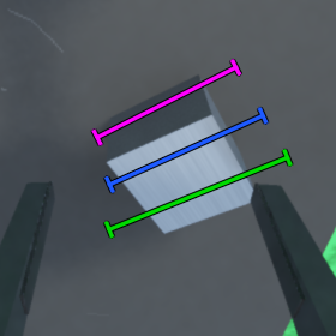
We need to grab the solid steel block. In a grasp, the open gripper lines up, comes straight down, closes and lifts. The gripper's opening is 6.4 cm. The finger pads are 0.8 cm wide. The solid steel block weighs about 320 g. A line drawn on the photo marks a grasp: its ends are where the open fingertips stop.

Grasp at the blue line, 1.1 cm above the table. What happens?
It's held firmly, and lifts cleanly.
